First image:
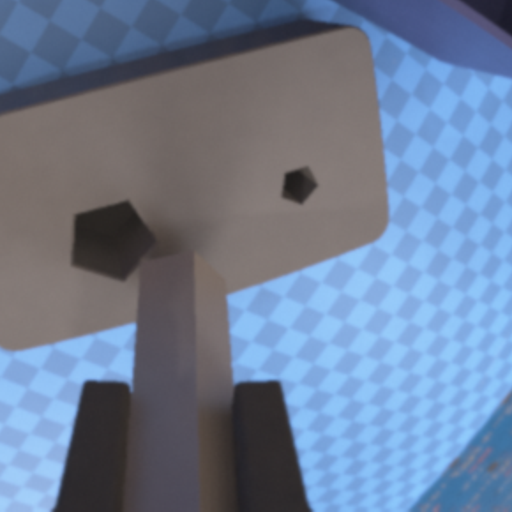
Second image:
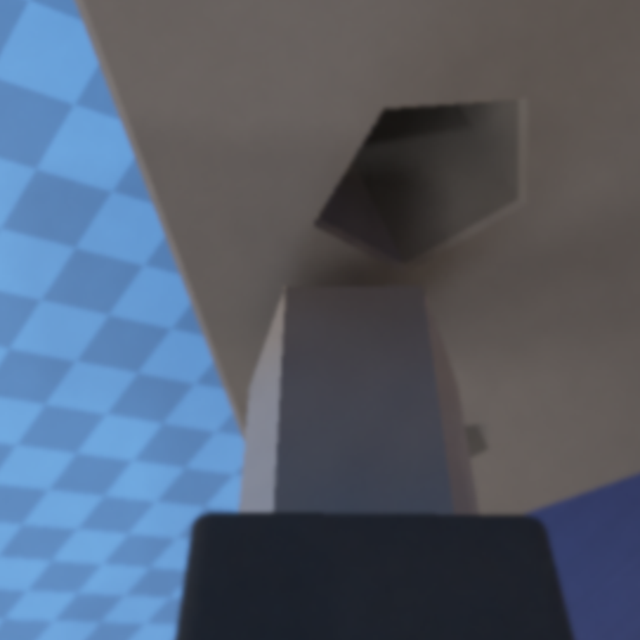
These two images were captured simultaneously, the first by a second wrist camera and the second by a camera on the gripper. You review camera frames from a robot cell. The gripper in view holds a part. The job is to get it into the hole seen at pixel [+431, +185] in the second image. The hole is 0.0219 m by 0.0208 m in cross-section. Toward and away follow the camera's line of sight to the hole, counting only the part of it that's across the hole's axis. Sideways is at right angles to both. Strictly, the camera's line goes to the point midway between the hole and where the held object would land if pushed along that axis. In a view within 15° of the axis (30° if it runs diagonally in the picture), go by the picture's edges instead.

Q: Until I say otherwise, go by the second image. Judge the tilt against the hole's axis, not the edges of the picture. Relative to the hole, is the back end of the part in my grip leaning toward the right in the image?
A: No

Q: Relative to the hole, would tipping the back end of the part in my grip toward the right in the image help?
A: Yes

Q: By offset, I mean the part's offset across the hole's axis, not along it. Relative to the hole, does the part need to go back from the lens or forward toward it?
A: Forward toward the lens, 10.9 mm.

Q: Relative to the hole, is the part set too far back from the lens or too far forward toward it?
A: Too far back from the lens, 10.9 mm.

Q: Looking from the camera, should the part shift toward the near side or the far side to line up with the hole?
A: Near side

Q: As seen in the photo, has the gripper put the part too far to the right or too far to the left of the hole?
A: It has put it too far to the left.

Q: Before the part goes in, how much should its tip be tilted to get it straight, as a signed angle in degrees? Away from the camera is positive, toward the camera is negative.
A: -18°

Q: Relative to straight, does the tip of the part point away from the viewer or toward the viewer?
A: away

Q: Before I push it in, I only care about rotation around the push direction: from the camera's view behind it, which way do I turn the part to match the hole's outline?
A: Clockwise
